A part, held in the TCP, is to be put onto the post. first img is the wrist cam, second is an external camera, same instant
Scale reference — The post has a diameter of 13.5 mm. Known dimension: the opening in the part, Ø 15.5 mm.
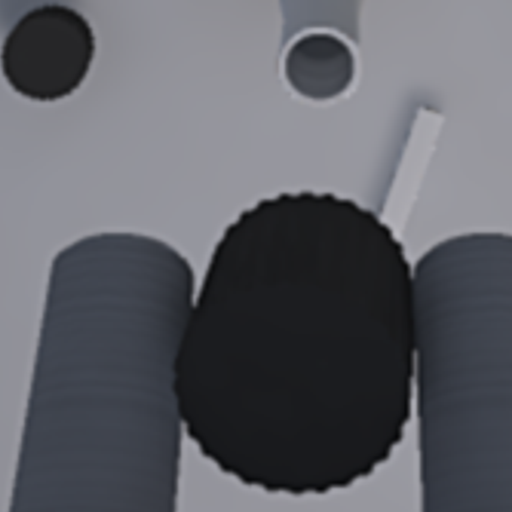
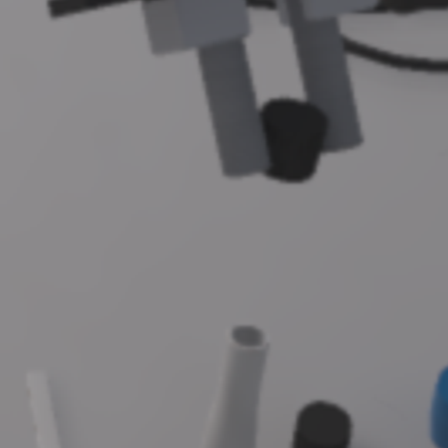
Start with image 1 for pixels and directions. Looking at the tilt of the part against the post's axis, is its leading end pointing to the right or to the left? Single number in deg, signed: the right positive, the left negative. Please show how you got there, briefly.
Leading end at x=310, y=285
10 mm back along its center line: x=300, y=343
If it were straight, that would be at x=308, y=343
The difference has a component of 8.2 px to the left
At about 11.01 px/mm, that's 8.2 / 11.01 = 0.7 mm
Its tail end leans asin(0.7 / 10) = 4° that way, so its leading end points to the right
=> 4
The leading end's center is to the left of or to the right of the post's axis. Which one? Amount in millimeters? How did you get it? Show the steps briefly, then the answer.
Leading end at x=310, y=285, post at x=319, y=66
Gap along the axis ≈ 66.8 mm
Pushed straight on, it lands at x=319, y=62
Its miss has a component of 0.6 px to the left
Scale that way ≈ 6.34 px/mm
Offset = 0.6 / 6.34 = 0.1 mm
=> Left, 0.1 mm
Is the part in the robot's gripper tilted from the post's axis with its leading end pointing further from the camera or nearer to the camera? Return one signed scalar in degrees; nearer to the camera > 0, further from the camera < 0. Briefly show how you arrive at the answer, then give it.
Leading end at x=310, y=285
10 mm back along its center line: x=300, y=343
If it were straight, that would be at x=308, y=343
The difference has a component of 0.3 px further from the camera
At about 9.78 px/mm, that's 0.3 / 9.78 = 0.0 mm
Its tail end leans asin(0.0 / 10) = 0° that way
=> 0
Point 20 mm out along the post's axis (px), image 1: x=317, y=114
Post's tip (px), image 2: x=248, y=336
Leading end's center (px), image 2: x=282, y=164
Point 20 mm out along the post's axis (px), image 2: x=258, y=286
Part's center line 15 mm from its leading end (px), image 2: x=293, y=121
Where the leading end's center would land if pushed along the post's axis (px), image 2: x=250, y=337
